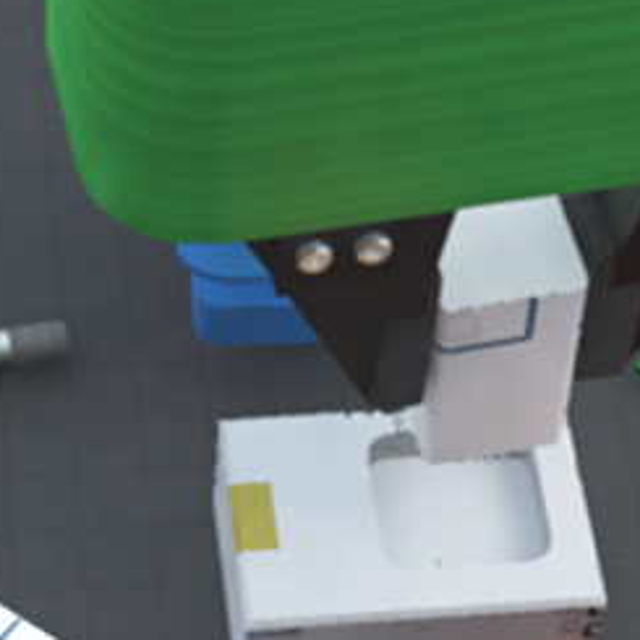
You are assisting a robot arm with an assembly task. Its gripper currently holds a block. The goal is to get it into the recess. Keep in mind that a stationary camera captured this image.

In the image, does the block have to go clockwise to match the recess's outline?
Yes.

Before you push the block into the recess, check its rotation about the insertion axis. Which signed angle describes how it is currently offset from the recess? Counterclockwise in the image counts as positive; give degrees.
+6°

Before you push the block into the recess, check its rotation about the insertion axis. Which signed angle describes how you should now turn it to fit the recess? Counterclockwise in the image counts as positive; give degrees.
-6°

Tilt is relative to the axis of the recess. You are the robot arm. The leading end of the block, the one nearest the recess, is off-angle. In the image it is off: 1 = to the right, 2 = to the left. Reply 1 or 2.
1

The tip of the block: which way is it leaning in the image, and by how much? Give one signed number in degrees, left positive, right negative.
-2°

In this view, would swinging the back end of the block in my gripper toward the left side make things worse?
Yes

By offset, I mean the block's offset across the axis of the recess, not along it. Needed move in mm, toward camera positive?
2 mm

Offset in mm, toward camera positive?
-2 mm
